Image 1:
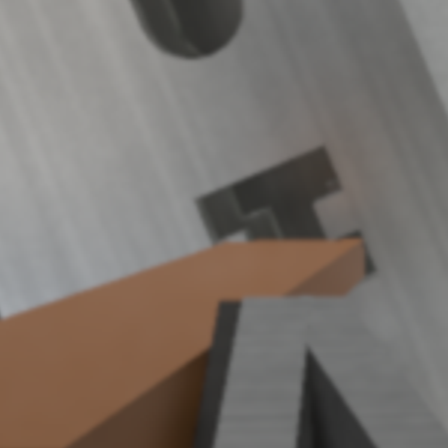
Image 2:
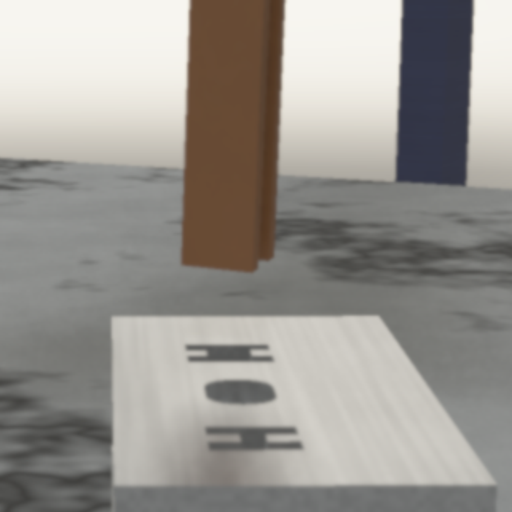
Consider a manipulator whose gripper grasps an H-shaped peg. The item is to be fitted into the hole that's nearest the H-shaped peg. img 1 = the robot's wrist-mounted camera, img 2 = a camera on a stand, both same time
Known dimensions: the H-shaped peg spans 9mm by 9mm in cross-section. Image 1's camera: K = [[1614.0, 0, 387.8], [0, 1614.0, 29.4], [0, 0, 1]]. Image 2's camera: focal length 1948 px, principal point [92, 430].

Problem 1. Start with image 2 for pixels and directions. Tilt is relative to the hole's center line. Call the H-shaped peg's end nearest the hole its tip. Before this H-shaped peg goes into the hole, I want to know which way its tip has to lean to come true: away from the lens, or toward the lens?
Toward the lens
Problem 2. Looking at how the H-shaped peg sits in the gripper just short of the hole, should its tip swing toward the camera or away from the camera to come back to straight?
Its tip should swing 4° toward the camera.
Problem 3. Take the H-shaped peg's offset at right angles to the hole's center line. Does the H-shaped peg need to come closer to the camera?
Yes.
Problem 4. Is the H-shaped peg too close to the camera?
No.
